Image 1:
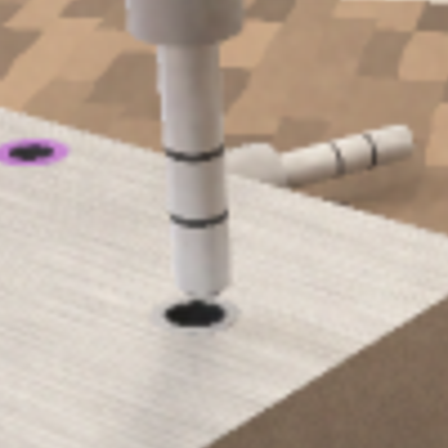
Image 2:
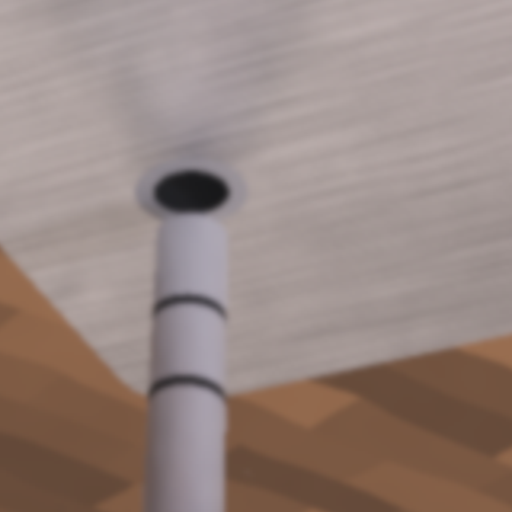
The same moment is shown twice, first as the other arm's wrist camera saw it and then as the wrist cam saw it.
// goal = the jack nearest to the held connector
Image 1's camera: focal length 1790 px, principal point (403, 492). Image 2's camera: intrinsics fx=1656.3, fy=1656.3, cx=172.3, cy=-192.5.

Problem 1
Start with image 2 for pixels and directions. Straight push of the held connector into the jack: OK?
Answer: No. Tilt the held connector's rear end 2° to the right and 2° further from the camera, pivoting on its tip. Shift the held connector 1 mm nearer to the camera. Then slide it straight in.
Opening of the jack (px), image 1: (195, 314)
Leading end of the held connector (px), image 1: (203, 289)
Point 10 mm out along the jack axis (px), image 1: (191, 231)
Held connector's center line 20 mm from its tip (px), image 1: (192, 119)
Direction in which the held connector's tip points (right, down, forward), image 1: [0.00, 0.83, 0.56]
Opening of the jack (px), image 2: (191, 192)
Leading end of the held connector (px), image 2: (192, 226)
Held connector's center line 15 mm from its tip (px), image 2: (187, 378)
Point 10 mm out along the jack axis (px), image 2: (192, 290)
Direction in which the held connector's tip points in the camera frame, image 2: [0.04, -0.64, 0.76]
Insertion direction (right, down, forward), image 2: [0.00, -0.67, 0.74]
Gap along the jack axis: 3 mm
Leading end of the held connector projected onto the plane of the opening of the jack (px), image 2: (191, 200)
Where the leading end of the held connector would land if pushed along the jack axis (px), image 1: (204, 312)
